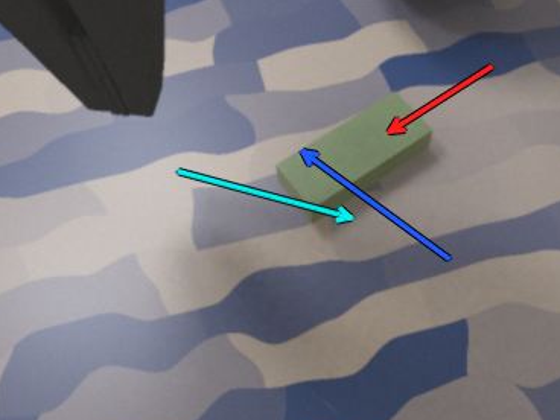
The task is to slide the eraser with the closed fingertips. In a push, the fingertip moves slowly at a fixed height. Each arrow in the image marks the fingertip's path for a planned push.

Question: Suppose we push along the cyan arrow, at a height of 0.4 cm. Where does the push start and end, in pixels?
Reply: From (179, 171) to (350, 217)

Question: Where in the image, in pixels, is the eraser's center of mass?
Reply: (355, 155)

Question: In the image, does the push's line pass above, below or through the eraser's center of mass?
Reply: Below it

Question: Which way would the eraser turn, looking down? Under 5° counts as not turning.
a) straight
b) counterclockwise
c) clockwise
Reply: b
